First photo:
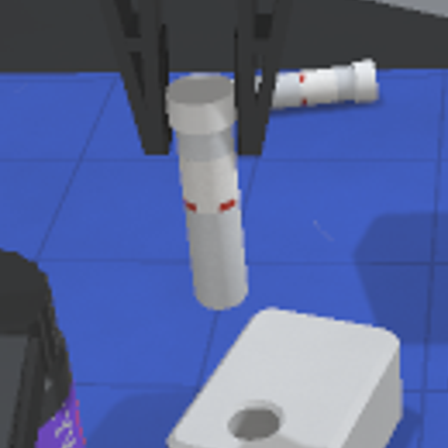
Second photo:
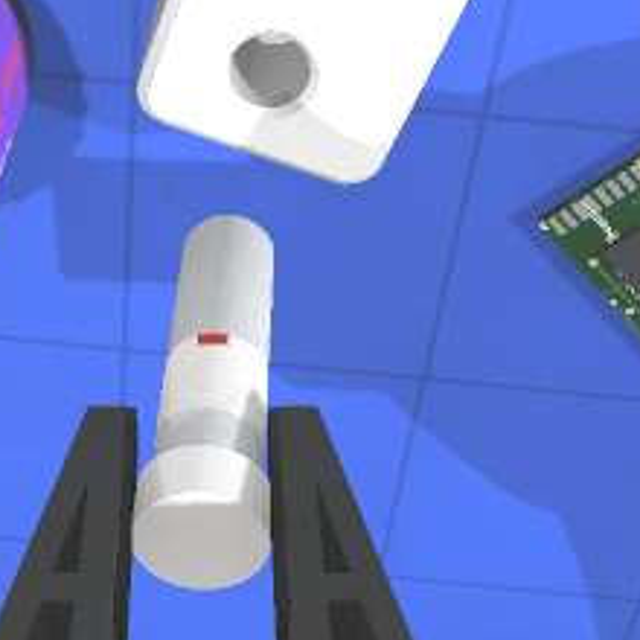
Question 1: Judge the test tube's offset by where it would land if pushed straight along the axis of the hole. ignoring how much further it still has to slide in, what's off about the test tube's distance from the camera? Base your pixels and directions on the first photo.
it's too close

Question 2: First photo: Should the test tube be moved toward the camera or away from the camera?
away from the camera

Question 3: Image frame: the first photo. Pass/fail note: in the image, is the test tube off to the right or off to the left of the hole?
Off to the left
